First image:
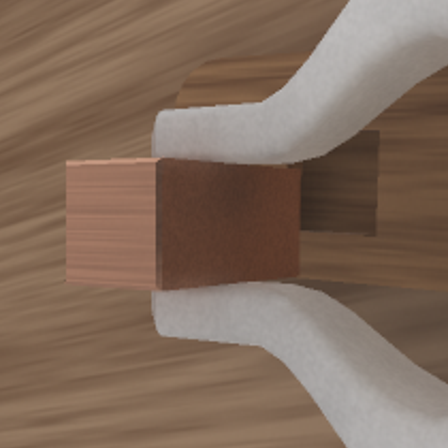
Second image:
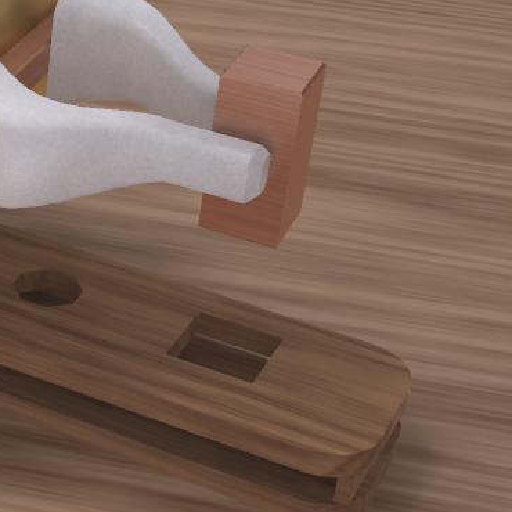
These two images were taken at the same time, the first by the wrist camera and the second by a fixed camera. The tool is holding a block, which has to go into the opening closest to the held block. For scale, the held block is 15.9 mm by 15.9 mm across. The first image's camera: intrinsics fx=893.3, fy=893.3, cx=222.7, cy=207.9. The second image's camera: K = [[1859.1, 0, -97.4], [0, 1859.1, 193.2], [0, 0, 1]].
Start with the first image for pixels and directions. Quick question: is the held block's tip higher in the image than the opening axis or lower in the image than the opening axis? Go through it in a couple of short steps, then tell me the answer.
Tip at (257, 222), opening at (330, 182)
Gap along the axis ≈ 25.8 mm
Pushed straight in, it lands at (335, 220)
Its miss has a component of 38.6 px toward the bottom of the picture
Scale that way ≈ 5.61 px/mm
Offset = 38.6 / 5.61 = 6.9 mm
Final answer: Lower

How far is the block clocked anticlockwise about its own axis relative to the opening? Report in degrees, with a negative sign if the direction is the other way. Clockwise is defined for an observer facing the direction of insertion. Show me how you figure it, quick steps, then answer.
Across its tip, its midline runs from (256, 270) to (257, 174)
Matched to the opening, that would run from (255, 270) to (258, 174)
So it's rolled about 2° anticlockwise
Final answer: 2

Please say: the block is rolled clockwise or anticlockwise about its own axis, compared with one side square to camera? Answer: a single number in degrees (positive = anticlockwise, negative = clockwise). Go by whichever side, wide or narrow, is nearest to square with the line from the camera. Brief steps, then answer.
Across its tip, its midline runs from (256, 270) to (257, 174)
Square to the camera, that would run from (257, 270) to (256, 174)
So it's rolled about 1° clockwise
Final answer: -1

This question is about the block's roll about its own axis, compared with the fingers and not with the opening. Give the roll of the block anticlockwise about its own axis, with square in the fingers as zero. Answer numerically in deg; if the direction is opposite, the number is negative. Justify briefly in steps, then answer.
Across its tip, its midline runs from (256, 270) to (257, 174)
Square in the fingers, that would run from (256, 270) to (257, 174)
So it's rolled about 0°
Final answer: 0
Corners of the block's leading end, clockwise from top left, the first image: (218, 175), (298, 173), (298, 272), (217, 268)
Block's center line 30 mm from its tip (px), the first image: (129, 223)
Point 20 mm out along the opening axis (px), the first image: (271, 178)
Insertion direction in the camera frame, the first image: [0.57, 0.00, 0.82]
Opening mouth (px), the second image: (225, 346)
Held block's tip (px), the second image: (249, 220)
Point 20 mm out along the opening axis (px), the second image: (238, 262)
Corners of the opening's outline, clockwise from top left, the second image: (199, 311), (283, 339), (252, 383), (165, 354)
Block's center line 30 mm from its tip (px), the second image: (271, 85)
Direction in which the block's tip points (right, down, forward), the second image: [-0.04, 0.86, 0.50]
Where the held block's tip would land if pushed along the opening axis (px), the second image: (231, 328)

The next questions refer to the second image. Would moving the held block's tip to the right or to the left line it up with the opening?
Left
